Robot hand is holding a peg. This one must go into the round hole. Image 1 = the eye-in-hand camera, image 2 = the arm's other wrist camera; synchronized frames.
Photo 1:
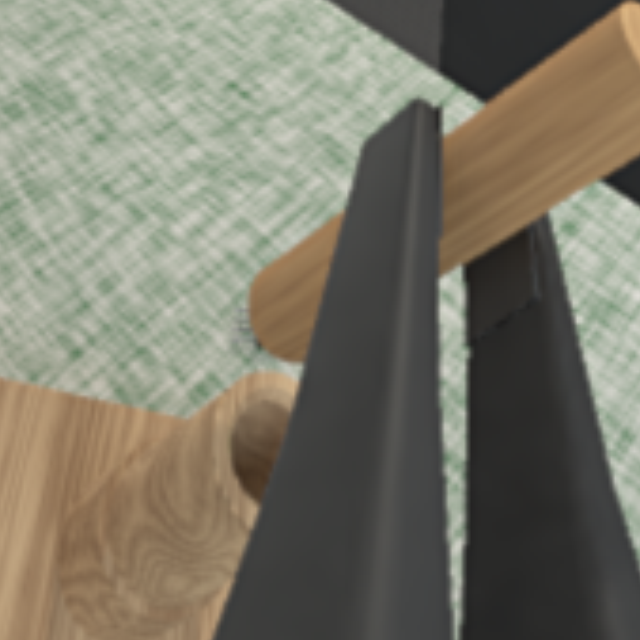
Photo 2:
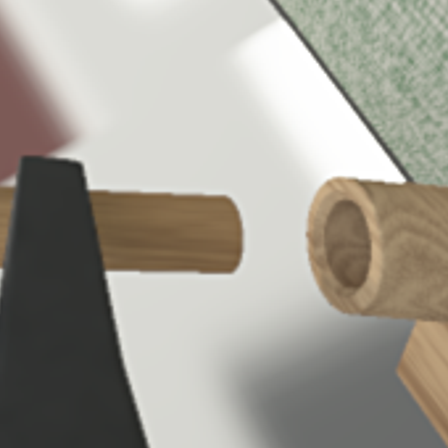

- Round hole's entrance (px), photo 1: [278, 448]
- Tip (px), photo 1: [289, 311]
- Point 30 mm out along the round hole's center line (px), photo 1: [368, 385]
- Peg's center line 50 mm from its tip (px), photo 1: [449, 203]
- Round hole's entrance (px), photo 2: [339, 242]
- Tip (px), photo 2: [226, 233]
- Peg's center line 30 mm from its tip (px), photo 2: [121, 230]
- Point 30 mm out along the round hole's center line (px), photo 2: [221, 231]
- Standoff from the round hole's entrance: 20.4 mm
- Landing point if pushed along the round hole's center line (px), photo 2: [296, 240]
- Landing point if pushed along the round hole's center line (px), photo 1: [233, 355]
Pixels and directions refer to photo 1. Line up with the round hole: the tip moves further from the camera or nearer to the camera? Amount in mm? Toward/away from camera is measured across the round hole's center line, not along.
Nearer, 1.2 mm
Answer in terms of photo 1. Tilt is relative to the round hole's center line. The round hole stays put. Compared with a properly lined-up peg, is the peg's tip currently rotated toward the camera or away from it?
The tip is rotated 3.4° away from the camera.
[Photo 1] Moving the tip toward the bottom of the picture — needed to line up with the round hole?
Yes
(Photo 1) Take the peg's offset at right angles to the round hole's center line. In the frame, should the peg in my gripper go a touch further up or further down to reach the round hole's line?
down
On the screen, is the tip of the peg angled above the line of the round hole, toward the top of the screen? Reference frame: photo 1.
Yes
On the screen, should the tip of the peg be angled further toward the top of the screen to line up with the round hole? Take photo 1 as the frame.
No
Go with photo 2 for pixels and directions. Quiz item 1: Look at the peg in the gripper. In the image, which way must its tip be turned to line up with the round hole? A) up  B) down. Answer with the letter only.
B
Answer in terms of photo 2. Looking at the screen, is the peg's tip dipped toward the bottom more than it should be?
No
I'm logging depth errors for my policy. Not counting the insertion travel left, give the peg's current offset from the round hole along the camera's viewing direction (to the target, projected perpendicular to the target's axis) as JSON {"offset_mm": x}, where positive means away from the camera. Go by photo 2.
{"offset_mm": 20.9}
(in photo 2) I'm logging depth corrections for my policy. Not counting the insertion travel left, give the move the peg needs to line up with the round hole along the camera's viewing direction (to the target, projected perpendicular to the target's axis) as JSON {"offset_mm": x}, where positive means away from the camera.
{"offset_mm": -20.9}
